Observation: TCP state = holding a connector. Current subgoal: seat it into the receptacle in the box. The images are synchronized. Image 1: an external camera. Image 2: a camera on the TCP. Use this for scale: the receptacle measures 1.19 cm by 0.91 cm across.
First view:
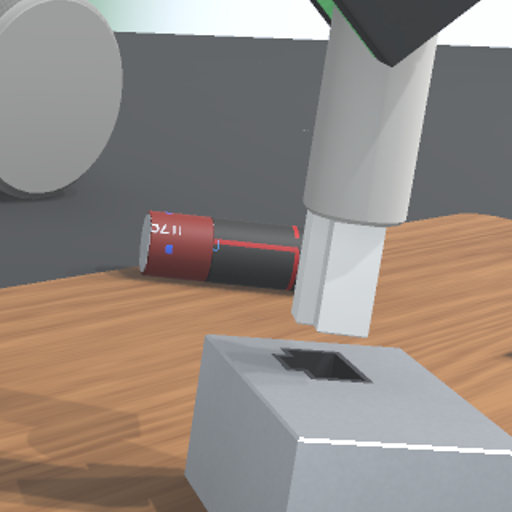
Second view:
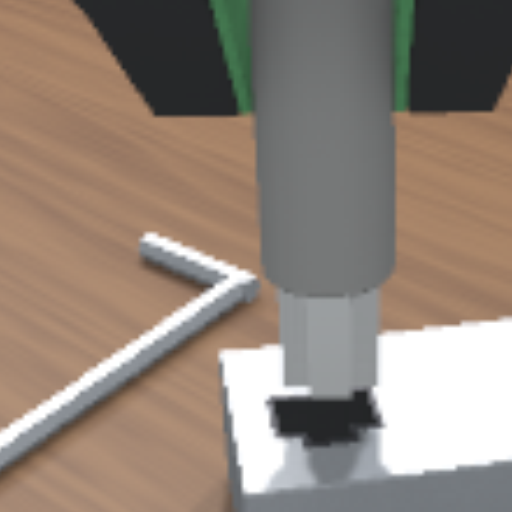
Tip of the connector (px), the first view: (334, 324)
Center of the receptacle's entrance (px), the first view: (325, 365)
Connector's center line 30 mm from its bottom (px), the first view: (371, 100)
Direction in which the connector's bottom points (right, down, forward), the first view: [-0.11, 0.97, 0.23]
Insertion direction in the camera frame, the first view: [-0.11, 0.97, 0.23]
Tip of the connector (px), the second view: (331, 372)
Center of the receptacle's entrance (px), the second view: (324, 412)
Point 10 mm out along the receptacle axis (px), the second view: (321, 346)
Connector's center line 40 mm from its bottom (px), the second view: (322, 72)
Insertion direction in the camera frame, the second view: [0.02, 0.88, 0.47]
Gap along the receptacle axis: 6.1 mm
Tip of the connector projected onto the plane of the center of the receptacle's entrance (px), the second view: (332, 411)
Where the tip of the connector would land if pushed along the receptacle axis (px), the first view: (327, 367)
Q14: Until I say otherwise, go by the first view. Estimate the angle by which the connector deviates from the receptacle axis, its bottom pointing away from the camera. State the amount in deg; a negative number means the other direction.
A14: 0
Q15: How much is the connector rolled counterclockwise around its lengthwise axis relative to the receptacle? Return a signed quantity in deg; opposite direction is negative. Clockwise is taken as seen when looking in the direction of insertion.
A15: -10
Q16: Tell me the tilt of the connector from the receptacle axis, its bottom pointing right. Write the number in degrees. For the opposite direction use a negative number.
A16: 0
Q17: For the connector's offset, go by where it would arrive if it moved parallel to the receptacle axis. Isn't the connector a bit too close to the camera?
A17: Yes
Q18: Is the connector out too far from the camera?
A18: No
